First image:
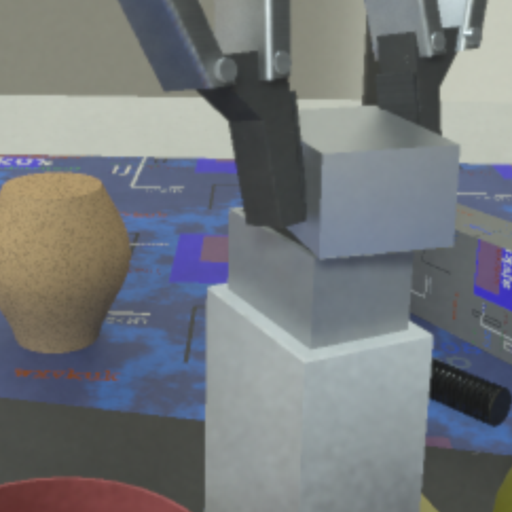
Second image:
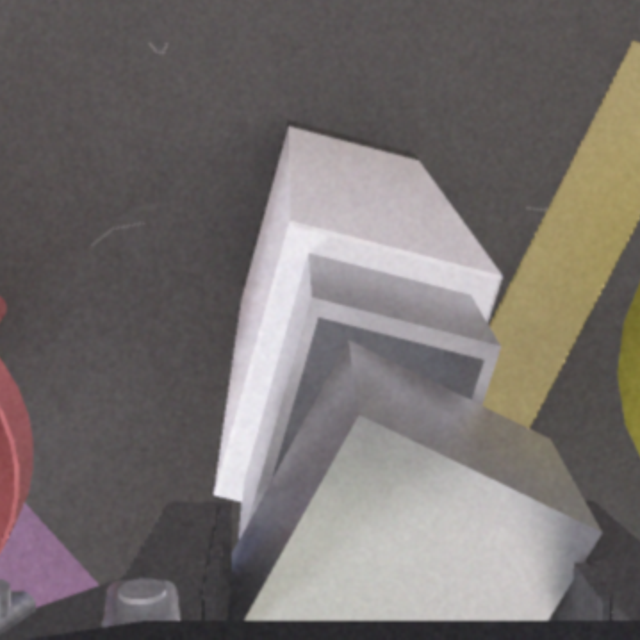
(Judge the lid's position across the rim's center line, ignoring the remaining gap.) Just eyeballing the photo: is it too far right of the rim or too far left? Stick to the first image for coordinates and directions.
It's too far right.

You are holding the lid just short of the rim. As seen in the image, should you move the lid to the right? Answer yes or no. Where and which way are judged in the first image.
No

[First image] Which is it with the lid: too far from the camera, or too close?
Too close to the camera, 5 mm.

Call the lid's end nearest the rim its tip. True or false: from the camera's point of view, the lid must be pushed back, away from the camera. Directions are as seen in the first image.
True
